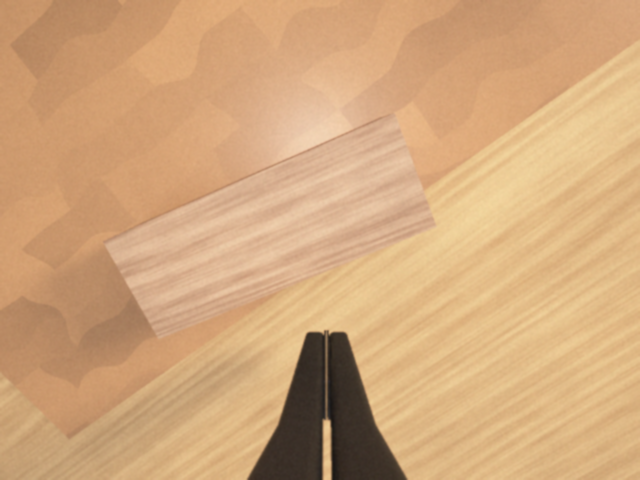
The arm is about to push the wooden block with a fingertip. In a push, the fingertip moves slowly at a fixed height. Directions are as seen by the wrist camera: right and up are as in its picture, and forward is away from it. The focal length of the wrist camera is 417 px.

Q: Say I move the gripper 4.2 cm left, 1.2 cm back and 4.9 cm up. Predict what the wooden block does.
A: It slides, and turns clockwise by about 40° (seen from above).
